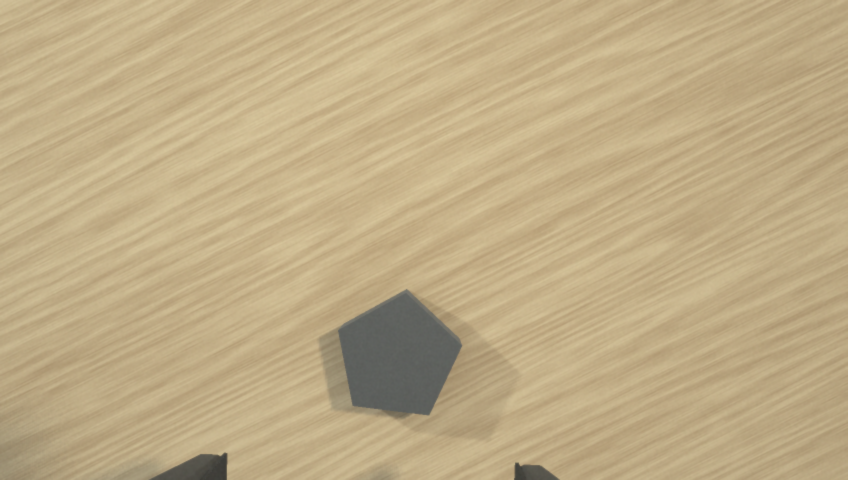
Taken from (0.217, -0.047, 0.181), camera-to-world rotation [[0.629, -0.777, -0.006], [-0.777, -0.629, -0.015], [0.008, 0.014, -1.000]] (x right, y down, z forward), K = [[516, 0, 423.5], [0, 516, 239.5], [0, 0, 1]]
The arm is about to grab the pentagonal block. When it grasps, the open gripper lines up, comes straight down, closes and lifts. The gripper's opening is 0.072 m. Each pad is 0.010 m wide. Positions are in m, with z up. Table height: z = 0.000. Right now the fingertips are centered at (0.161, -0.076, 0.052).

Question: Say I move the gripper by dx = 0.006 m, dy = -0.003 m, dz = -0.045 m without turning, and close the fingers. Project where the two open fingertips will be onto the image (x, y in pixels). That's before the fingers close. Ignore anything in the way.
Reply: (293, 402) and (506, 409)

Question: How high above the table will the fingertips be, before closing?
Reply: 0.007 m

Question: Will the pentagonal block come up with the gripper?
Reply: Yes
